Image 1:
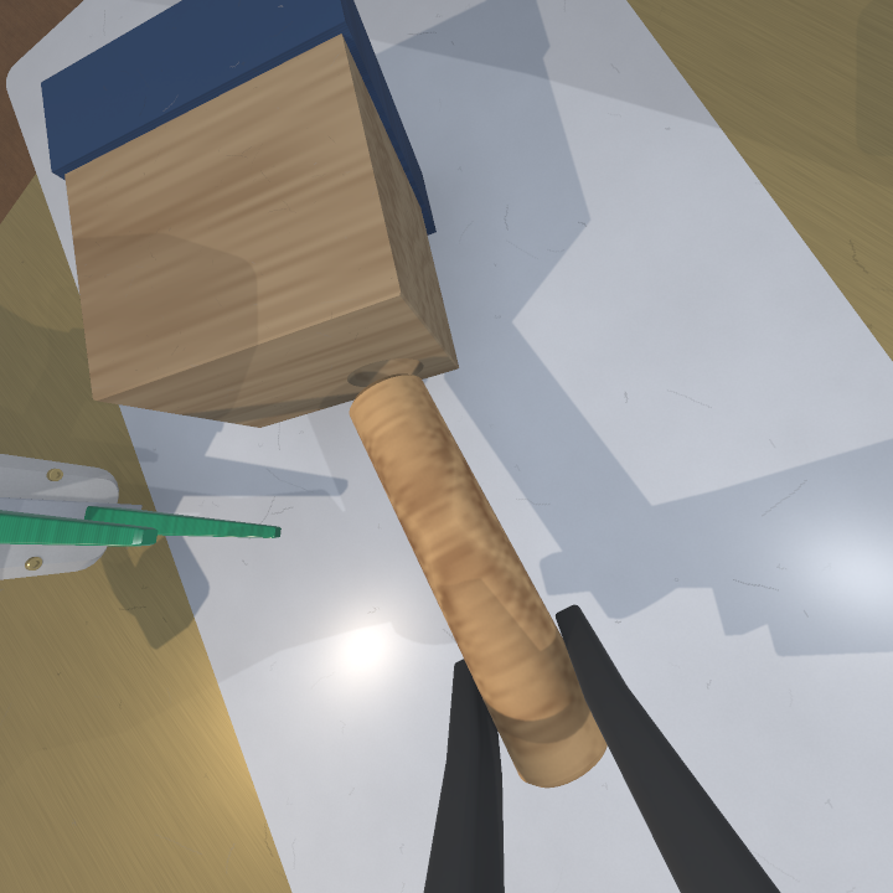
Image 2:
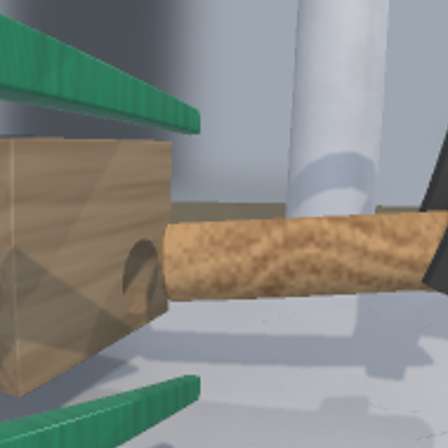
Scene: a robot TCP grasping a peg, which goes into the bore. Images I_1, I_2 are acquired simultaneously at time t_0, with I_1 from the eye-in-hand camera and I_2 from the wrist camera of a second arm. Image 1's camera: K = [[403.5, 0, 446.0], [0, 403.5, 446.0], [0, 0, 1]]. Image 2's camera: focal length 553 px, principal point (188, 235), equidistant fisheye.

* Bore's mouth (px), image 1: (385, 373)
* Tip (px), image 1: (384, 394)
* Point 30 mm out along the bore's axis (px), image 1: (404, 458)
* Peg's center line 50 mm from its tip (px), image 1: (454, 532)
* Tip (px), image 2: (164, 263)
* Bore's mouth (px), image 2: (141, 276)
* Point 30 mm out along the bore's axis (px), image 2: (223, 288)
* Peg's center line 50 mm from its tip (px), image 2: (314, 256)
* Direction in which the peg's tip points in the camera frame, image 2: [-0.99, 0.05, 0.14]
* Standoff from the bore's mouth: 9 mm
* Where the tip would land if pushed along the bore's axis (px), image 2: (141, 260)
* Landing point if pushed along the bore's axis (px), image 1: (379, 369)
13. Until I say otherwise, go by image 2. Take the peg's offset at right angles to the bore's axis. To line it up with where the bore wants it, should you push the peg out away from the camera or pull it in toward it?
Push out
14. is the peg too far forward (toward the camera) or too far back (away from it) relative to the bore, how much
too far forward, 1 mm
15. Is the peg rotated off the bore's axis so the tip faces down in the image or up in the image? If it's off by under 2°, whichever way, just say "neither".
Down
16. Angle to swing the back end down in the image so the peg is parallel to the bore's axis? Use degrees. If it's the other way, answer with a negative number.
+9.5
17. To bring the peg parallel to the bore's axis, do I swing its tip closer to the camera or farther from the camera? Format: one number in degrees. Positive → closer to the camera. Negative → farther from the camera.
-14.3
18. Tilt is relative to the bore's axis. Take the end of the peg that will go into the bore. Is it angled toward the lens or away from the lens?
Toward the lens
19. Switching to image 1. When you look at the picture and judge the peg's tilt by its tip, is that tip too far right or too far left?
The tip is too far left.
